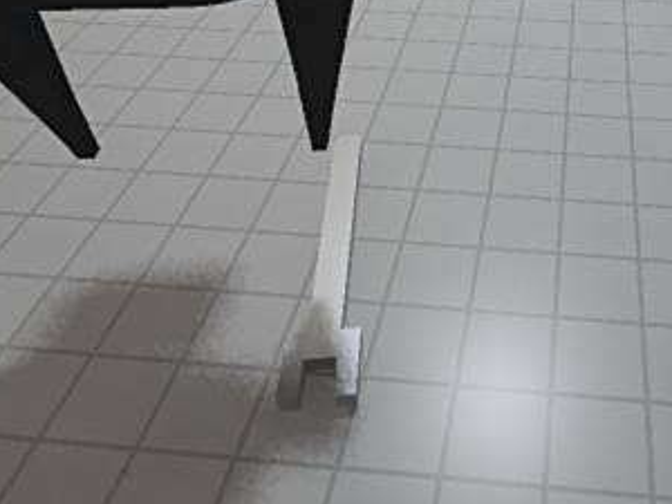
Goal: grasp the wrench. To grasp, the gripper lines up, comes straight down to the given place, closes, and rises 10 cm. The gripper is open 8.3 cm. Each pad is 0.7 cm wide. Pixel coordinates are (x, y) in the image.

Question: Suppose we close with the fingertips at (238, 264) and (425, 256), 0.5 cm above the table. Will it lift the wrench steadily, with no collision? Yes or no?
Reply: Yes
